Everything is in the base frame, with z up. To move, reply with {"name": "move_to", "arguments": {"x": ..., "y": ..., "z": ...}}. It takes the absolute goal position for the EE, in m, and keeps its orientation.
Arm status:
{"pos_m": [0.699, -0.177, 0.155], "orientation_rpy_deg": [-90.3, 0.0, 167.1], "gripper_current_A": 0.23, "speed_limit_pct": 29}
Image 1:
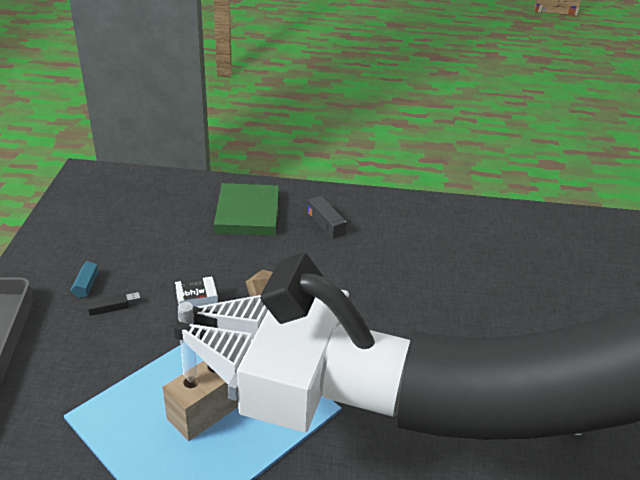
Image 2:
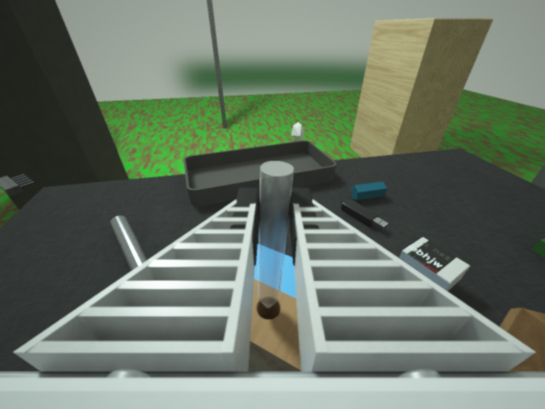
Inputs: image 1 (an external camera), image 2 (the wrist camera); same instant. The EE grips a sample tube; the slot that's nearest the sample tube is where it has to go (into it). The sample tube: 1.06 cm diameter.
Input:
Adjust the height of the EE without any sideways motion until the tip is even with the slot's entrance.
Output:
{"name": "move_to", "arguments": {"x": 0.699, "y": -0.177, "z": 0.154}}
